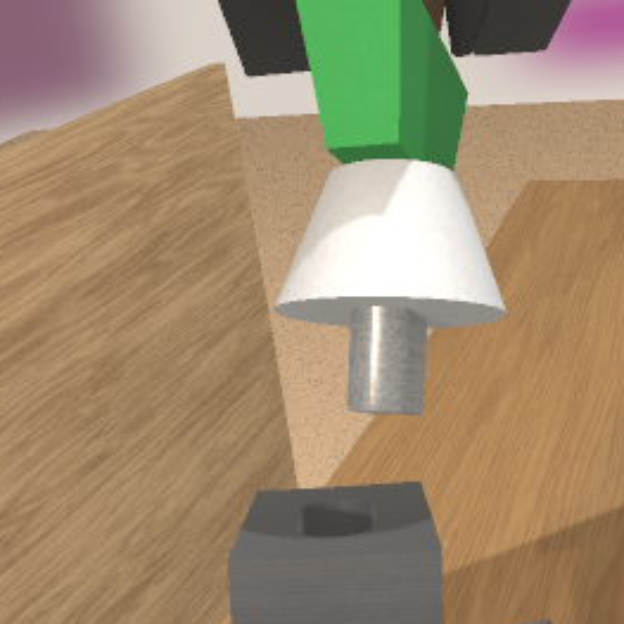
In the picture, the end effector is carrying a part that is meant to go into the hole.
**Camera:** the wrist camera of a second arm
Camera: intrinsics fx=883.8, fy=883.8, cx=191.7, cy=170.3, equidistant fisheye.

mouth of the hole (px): (336, 516)
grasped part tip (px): (386, 413)
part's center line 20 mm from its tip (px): (392, 196)
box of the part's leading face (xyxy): [349, 411, 421, 414]
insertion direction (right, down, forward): [0.07, 0.99, -0.12]
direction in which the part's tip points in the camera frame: [-0.07, 0.96, -0.28]
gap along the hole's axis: 0.010 m
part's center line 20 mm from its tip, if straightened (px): (371, 190)
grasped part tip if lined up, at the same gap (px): (331, 412)
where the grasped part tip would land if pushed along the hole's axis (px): (391, 520)

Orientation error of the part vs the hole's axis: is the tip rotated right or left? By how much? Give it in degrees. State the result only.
6° left

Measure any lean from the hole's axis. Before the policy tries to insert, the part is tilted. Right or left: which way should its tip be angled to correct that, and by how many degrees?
Right, 6 degrees

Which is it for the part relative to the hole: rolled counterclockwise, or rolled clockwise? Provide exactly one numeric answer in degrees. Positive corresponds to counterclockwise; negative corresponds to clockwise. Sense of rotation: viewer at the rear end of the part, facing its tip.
-17

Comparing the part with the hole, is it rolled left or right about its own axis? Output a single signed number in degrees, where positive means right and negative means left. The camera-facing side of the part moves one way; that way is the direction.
-17

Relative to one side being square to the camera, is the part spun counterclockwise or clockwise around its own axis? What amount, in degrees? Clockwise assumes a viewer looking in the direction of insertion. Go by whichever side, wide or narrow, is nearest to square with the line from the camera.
15° clockwise

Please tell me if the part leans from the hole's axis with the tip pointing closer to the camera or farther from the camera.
closer

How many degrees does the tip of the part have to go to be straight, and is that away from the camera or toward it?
11°, away from the camera

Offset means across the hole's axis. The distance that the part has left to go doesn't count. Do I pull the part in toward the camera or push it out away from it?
Push it out away from the camera, 2 mm.
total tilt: 12°
